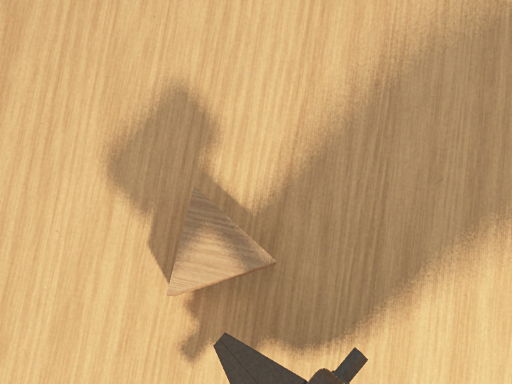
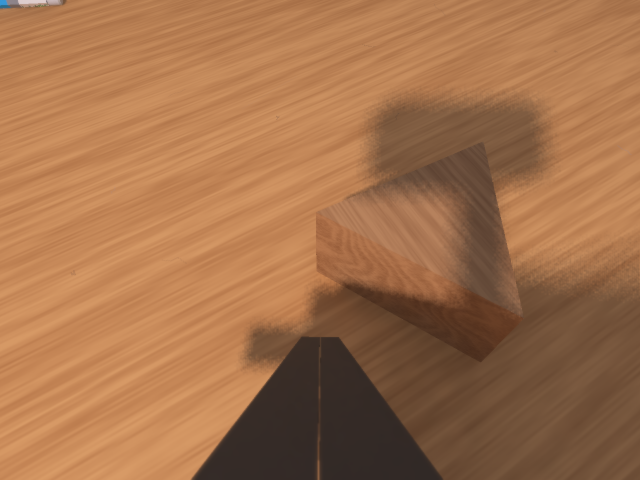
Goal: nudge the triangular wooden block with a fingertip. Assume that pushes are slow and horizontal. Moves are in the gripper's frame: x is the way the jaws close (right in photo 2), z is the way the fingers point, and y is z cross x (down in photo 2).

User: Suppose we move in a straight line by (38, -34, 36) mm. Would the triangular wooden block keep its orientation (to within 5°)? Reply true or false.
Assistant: false

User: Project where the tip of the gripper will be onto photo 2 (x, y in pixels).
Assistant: (423, 228)

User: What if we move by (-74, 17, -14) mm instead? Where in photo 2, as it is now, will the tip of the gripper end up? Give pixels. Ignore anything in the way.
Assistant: (69, 427)

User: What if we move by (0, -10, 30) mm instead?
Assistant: (320, 292)

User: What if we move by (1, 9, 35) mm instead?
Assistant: (323, 334)

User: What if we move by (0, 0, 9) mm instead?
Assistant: (320, 344)

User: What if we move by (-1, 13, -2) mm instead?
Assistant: (317, 396)

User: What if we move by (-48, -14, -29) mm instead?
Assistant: (124, 360)
